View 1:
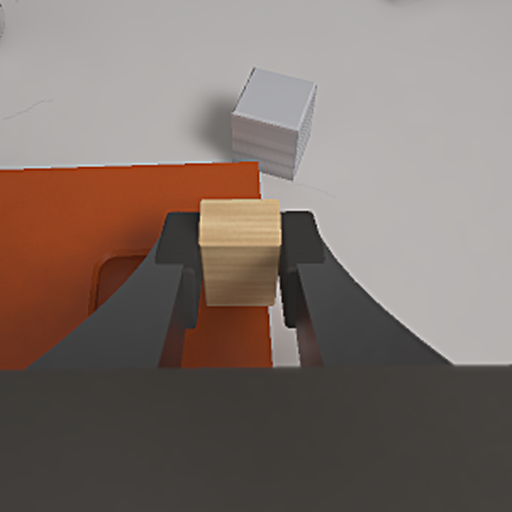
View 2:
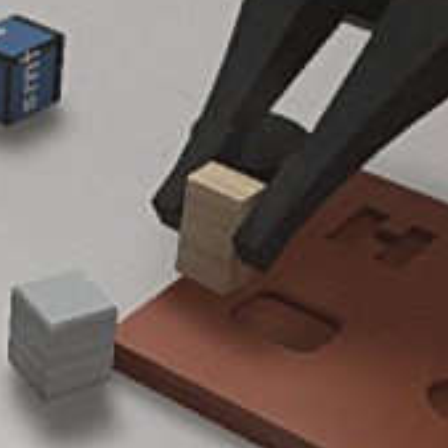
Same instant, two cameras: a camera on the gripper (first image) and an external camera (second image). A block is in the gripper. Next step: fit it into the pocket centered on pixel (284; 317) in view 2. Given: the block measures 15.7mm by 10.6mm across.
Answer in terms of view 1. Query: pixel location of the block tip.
[240, 284]
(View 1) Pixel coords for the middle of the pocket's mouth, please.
[146, 287]
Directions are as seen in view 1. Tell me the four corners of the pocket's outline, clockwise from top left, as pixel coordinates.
[99, 254], [197, 250], [196, 322], [91, 327]
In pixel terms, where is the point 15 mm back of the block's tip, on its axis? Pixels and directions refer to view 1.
[240, 252]
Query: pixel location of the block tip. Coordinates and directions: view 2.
[211, 274]
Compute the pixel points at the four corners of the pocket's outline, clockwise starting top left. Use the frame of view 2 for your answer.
[222, 314], [262, 282], [346, 320], [307, 355]
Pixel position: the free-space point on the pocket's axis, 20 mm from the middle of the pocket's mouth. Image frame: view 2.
[298, 248]
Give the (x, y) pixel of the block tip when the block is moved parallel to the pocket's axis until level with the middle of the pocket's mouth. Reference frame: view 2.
[210, 279]
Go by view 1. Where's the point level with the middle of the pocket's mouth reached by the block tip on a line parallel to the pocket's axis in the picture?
[240, 287]
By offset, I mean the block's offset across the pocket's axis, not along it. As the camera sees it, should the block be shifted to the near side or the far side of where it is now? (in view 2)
the near side
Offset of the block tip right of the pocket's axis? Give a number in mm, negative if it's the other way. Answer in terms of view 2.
-19
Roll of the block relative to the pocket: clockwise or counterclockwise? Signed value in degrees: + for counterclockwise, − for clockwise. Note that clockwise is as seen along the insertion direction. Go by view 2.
-2
